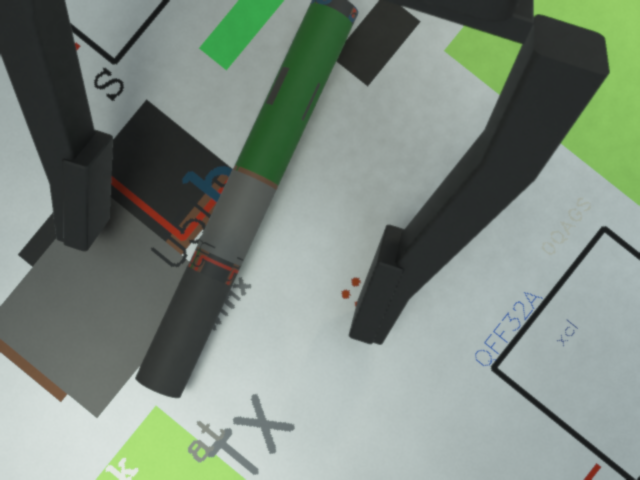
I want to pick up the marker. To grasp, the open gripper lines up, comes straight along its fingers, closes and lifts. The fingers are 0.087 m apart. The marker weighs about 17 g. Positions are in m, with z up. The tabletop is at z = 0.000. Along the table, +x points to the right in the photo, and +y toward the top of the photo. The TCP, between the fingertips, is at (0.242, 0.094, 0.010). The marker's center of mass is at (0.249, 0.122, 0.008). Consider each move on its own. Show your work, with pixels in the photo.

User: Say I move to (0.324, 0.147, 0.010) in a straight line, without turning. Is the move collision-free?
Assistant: Path of the gripper's tip: (225, 276) to (475, 116)
Height above the table: 0.010 m to 0.010 m
After 0.057 m, a finger hits the marker at (247, 138).
Answer: No

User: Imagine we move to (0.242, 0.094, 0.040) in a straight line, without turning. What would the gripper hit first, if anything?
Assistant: Path of the gripper's tip: (225, 276) to (212, 276)
Height above the table: 0.010 m to 0.040 m
Nothing is in the way.
Answer: Nothing

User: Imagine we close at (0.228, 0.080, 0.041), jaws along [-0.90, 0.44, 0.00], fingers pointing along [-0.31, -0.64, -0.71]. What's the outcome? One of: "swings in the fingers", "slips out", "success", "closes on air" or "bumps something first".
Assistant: Open fingertips: (28, 258) and (301, 394)
Their height above the table: 0.041 m
Way in: clear.
Between the pads: nothing. They close 0.027 m short of it.
Answer: closes on air

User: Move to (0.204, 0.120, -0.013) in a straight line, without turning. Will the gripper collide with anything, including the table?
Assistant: Path of the gripper's tip: (225, 276) to (130, 205)
Height above the table: 0.010 m to -0.013 m
After 0.009 m, a finger hits the table at (341, 286).
Answer: Yes.

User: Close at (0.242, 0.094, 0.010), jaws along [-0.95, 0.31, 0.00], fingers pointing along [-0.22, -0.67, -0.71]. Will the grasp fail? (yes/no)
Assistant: Open fingertips: (99, 235) and (352, 317)
Their height above the table: 0.010 m
Way in: clear.
The fingers overlap it by 0.016 m from their tips.
Width at the pads: 0.015 m
Once gripped, the pads press on it about 5° from head-on.
Weight: about 17 g
Center of mass: (248, 193)
The pads can hold that.
Answer: no

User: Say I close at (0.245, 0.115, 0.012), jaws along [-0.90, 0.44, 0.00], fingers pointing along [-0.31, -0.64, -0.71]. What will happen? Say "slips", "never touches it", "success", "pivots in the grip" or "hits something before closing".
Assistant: Open fingertips: (116, 155) and (357, 273)
Their height above the table: 0.012 m
Way in: clear.
The fingers overlap it by 0.013 m from their tips.
Width at the pads: 0.015 m
Once gripped, the pads press on it head-on.
Weight: about 17 g
Center of mass: (248, 193)
The pads can hold that.
Answer: success

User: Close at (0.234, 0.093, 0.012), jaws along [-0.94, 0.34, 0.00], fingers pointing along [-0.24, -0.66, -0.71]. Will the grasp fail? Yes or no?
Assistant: Open fingertips: (76, 235) and (329, 328)
Their height above the table: 0.012 m
Way in: clear.
The fingers overlap it by 0.013 m from their tips.
Width at the pads: 0.015 m
Once gripped, the pads press on it about 5° from head-on.
Weight: about 17 g
Center of mass: (248, 193)
The pads can hold that.
Answer: No

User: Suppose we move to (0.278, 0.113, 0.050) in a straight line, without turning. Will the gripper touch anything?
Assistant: Path of the gripper's tip: (225, 276) to (339, 206)
Height above the table: 0.010 m to 0.050 m
Nothing is in the way.
Answer: No.
